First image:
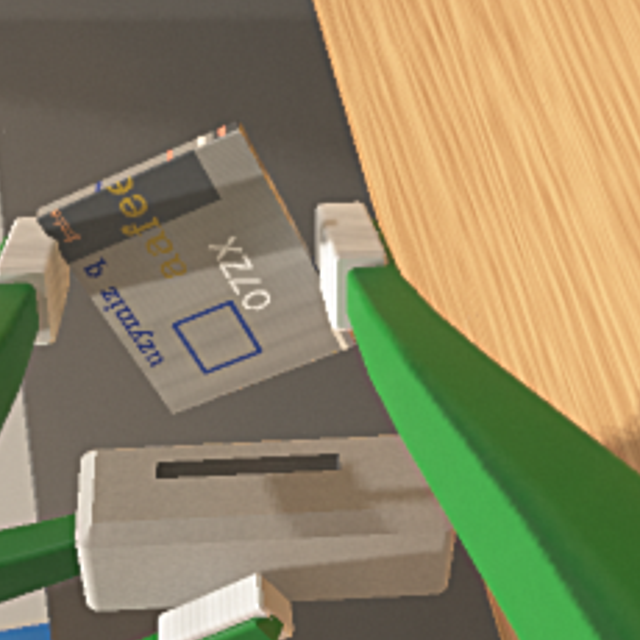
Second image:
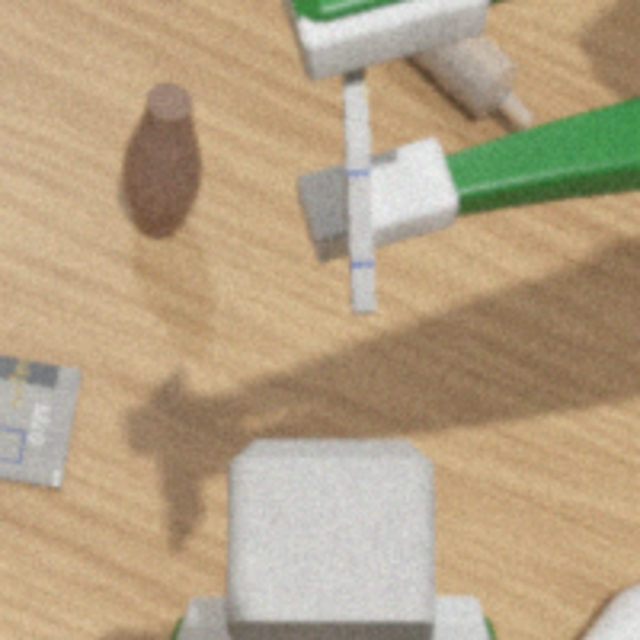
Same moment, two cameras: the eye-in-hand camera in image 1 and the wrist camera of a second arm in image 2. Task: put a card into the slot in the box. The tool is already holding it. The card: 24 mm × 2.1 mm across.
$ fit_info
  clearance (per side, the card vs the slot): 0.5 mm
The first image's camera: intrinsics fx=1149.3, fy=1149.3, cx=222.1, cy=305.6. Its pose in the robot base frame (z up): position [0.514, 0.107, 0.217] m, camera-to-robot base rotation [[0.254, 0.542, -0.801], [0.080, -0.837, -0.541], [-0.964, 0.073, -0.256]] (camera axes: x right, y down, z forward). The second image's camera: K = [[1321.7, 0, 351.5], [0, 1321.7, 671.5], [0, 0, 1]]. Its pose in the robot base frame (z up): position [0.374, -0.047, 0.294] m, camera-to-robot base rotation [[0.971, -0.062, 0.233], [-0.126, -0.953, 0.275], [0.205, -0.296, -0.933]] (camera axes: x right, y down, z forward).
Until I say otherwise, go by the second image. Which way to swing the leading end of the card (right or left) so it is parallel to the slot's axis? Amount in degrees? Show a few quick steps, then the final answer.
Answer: Leading end at (362, 314)
20 mm back along its center line: (354, 107)
If it were straight, that would be at (362, 137)
The difference has a component of 9.5 px left
At about 9.69 px/mm, that's 9.5 / 9.69 = 1.0 mm
Its rear end leans asin(1.0 / 20) = 3° that way, so its leading end points right
Answer: Left, 3°
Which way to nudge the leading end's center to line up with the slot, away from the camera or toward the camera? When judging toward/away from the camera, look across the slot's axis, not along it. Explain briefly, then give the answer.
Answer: The second image: leading end at (362, 314), slot at (312, 510)
The first image: leading end at (262, 375), slot at (248, 466)
Let g be the gap along the axis, d the offset away from the second image's camera, and s the offset to the right in the second image
s ≈ 5.0 mm
In the second image it looks 20.3 mm out along the axis: 0.96 g - 0.28 d + 0.01 s = 20.3
In the first image it looks 1.9 mm across the axis (right is positive): 1.0 d + 0.05 s = 1.9
Solving: g = 21.6 mm, d = 1.6 mm
Answer: Toward
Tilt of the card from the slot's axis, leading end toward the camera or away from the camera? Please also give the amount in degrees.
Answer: Away, 24°
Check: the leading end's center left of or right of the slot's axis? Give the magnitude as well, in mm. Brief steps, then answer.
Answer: Leading end at (362, 314), slot at (312, 510)
Gap along the axis ≈ 21.7 mm
Pushed straight in, it lands at (362, 515)
Its miss has a component of 50.2 px right
Scale that way ≈ 9.95 px/mm
Offset = 50.2 / 9.95 = 5.0 mm
Answer: Right, 5.0 mm
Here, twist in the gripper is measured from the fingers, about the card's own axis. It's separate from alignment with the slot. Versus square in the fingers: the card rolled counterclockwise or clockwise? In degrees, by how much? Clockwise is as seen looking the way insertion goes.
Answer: Clockwise, 1°
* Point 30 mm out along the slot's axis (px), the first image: (244, 296)
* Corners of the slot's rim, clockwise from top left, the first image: (156, 462), (338, 453), (341, 470), (156, 478)
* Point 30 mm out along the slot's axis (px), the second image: (314, 231)
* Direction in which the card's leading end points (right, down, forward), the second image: [0.04, 0.97, 0.25]
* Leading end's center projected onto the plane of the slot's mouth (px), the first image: (263, 493)
